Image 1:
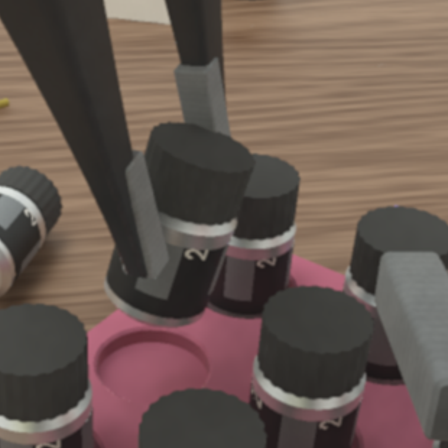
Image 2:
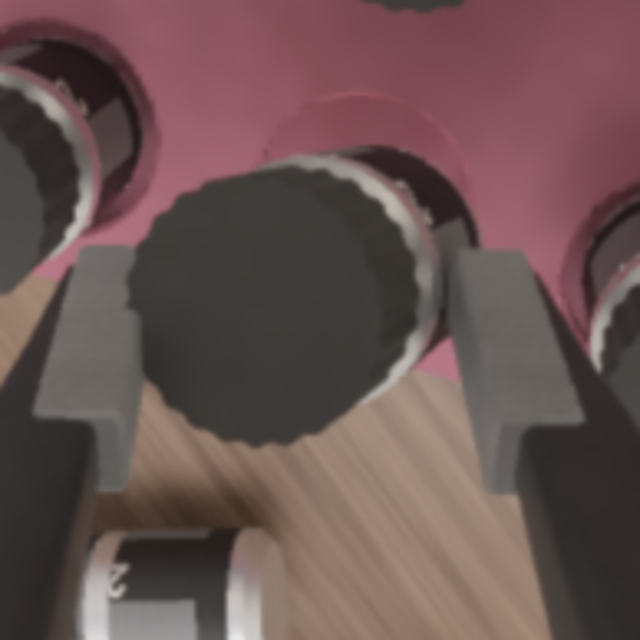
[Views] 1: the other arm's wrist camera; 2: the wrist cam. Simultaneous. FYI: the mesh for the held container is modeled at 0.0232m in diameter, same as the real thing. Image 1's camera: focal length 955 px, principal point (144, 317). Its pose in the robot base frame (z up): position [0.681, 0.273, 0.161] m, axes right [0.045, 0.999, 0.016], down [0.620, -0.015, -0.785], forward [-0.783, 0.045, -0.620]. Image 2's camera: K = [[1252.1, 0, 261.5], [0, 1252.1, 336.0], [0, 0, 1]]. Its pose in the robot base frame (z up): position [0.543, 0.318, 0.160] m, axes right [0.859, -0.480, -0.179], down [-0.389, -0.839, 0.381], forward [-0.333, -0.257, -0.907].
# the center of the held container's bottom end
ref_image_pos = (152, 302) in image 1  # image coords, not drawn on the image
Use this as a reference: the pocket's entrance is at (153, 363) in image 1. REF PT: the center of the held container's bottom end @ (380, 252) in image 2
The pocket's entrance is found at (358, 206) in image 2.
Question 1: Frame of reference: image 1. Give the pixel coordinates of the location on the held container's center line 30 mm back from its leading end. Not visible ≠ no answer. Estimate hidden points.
(191, 183)

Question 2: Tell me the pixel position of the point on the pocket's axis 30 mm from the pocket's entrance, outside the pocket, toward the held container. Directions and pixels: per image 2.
(327, 289)

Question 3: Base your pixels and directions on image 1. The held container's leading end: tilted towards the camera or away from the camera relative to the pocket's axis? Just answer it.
towards

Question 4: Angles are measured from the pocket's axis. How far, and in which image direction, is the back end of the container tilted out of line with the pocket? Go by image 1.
14.1° to the right

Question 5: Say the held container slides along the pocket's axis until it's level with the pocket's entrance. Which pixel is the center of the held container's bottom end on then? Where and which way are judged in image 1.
(150, 376)

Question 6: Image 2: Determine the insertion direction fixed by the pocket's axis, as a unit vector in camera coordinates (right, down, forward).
[0.18, -0.38, 0.91]

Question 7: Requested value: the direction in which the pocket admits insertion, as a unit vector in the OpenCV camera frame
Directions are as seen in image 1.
[-0.02, 0.78, 0.62]

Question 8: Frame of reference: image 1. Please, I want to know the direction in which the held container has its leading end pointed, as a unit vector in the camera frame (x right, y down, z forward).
[-0.26, 0.81, 0.53]

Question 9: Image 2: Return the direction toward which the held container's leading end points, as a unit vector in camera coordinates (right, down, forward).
[0.36, -0.19, 0.92]

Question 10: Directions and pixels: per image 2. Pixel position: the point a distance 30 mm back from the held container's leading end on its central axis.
(285, 297)

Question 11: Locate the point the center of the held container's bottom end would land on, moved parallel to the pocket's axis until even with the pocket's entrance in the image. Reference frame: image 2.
(396, 195)

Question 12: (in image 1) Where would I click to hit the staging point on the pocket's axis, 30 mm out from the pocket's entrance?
(156, 260)

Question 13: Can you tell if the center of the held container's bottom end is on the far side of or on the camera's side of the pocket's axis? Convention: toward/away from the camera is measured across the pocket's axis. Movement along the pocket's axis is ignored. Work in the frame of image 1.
camera's side

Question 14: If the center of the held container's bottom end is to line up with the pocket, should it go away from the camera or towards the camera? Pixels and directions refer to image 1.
away

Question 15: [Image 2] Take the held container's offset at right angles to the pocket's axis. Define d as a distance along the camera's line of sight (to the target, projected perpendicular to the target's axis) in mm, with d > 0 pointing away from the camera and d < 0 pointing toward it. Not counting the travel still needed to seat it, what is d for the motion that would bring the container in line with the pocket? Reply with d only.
2.8
